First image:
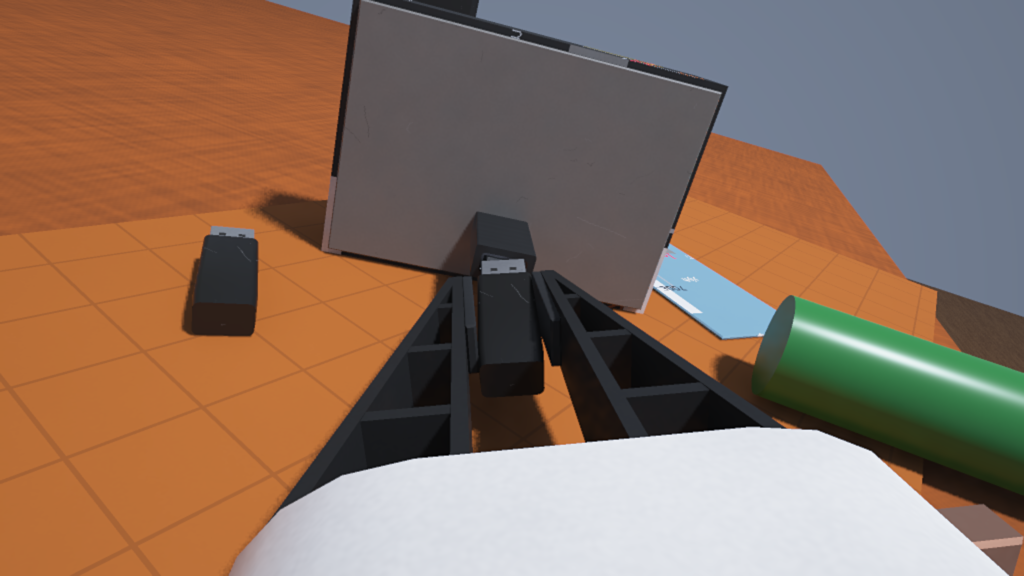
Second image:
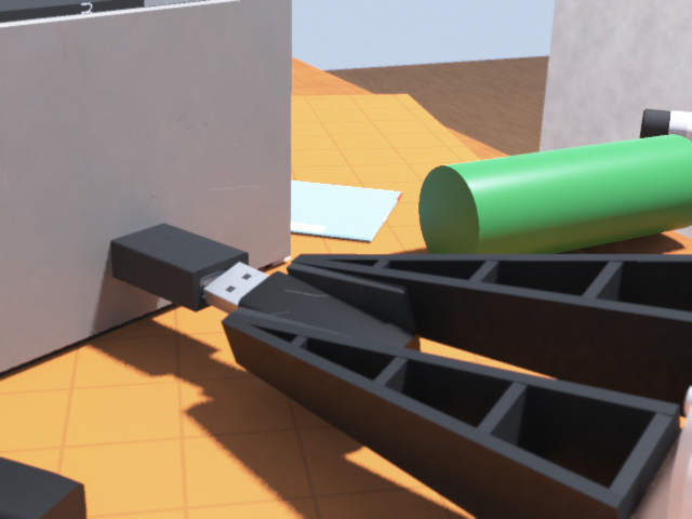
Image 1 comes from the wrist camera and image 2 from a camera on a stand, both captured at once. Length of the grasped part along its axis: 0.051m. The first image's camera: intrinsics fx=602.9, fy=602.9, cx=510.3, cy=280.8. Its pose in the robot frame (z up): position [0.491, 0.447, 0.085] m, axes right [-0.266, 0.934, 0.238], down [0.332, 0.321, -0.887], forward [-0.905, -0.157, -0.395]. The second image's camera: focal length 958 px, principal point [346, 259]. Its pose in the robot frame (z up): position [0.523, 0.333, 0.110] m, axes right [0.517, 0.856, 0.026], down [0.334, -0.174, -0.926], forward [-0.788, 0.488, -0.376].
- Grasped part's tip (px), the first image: [502, 266]
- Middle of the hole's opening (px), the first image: [503, 266]
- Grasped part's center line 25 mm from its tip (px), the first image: [506, 313]
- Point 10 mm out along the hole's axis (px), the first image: [504, 280]
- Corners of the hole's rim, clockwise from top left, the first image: [484, 254], [525, 263], [521, 277], [480, 269]
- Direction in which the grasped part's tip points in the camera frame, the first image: [-0.05, -0.48, 0.87]
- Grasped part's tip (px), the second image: [222, 282]
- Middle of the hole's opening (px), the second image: [221, 281]
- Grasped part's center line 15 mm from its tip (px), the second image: [270, 304]
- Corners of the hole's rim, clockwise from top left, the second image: [201, 280], [240, 264], [240, 283], [202, 299]
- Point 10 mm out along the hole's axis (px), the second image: [252, 293]
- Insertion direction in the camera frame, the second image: [-0.77, -0.26, 0.58]
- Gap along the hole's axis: 0.4 mm
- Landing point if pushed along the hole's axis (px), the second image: [221, 281]
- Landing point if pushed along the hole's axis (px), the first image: [502, 266]
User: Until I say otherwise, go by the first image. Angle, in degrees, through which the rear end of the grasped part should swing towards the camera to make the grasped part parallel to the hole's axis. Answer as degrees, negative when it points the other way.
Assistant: 4
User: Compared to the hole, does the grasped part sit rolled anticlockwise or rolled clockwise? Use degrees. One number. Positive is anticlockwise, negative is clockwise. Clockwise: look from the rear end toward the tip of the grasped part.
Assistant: 16
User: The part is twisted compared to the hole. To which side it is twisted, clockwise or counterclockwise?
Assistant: Counterclockwise
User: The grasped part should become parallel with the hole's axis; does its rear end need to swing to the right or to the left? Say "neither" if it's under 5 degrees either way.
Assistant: neither
